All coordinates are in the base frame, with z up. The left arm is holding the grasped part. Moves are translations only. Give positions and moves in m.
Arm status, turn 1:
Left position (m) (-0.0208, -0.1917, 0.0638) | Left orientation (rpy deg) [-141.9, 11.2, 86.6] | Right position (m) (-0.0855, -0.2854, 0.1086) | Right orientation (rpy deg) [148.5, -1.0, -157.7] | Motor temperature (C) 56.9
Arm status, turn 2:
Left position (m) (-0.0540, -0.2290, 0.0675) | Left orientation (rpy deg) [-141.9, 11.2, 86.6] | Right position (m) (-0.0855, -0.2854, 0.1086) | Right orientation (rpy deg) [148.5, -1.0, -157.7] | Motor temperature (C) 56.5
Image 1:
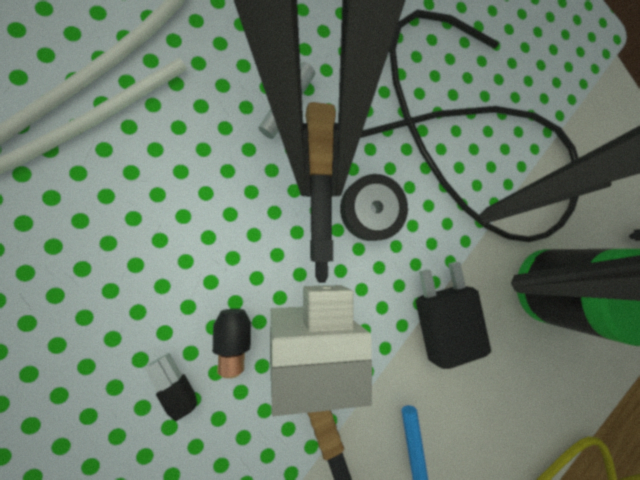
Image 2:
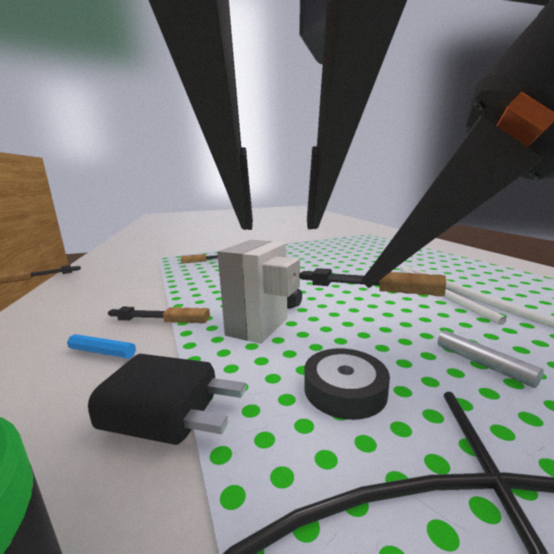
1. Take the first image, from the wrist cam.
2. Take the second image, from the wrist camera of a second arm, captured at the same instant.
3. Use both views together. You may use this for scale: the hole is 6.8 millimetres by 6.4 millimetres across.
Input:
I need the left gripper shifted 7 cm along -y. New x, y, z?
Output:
(-0.0540, -0.2990, 0.0675)

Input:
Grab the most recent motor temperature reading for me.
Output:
56.5 C
